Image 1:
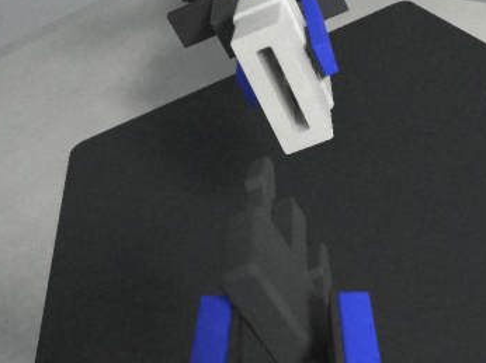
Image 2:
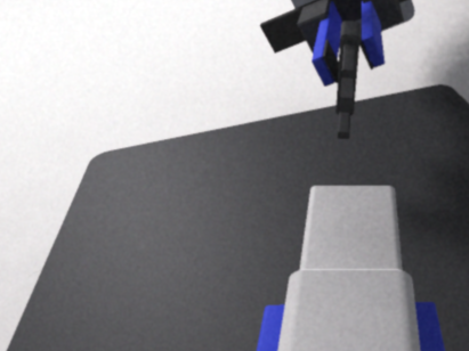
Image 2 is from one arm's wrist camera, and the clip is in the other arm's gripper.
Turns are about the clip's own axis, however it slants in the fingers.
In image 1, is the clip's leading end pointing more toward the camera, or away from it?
away
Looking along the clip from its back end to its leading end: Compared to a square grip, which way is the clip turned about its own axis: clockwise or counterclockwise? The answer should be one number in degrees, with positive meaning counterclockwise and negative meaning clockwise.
28
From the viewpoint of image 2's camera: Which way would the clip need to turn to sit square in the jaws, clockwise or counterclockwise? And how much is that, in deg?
28° counterclockwise
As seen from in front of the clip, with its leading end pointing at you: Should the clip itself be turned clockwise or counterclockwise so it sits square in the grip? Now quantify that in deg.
28° counterclockwise
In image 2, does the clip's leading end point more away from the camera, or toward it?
toward
